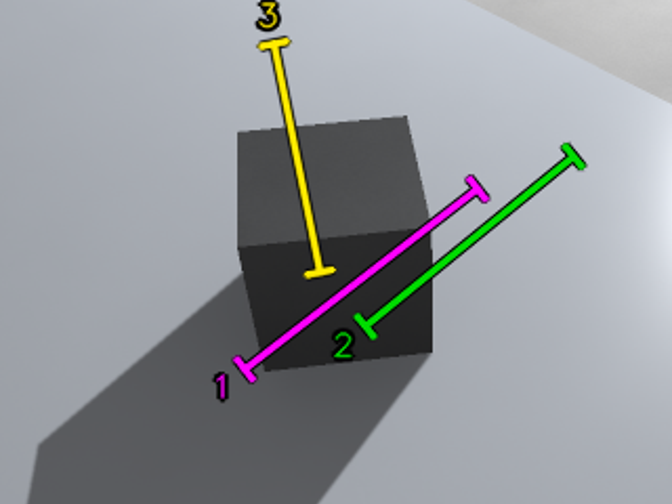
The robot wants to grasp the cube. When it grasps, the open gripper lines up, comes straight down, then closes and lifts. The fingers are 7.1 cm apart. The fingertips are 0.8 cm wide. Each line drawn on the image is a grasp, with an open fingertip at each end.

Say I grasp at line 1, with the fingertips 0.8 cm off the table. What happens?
It's held firmly, and lifts cleanly.
